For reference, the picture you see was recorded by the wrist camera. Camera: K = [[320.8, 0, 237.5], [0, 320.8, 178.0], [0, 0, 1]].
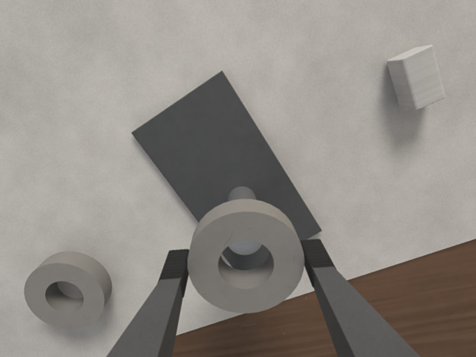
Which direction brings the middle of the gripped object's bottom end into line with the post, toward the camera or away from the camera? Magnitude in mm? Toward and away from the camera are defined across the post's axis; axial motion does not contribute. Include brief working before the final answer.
Leading end at (244, 248), post at (244, 238)
Gap along the axis ≈ 0.3 mm
Pushed straight on, it lands at (244, 247)
Its miss has a component of 9.1 px away from the camera
Scale that way ≈ 2.14 px/mm
Offset = 9.1 / 2.14 = 4.3 mm
Answer: Toward, 4.3 mm
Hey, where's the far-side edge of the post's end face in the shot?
(245, 254)
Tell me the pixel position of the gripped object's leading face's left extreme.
(191, 252)
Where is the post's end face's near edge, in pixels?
(243, 222)
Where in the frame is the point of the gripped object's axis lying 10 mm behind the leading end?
(245, 261)
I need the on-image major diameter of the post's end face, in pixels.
37 px
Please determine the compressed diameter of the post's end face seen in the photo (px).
33 px
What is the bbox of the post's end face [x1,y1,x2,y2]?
[226, 222, 263, 254]
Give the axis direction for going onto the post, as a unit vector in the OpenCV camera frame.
[-0.02, -0.30, 0.95]
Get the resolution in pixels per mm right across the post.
2.4
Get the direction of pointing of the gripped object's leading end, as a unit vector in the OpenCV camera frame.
[-0.02, -0.31, 0.95]
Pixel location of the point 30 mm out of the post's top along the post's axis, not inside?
(248, 283)
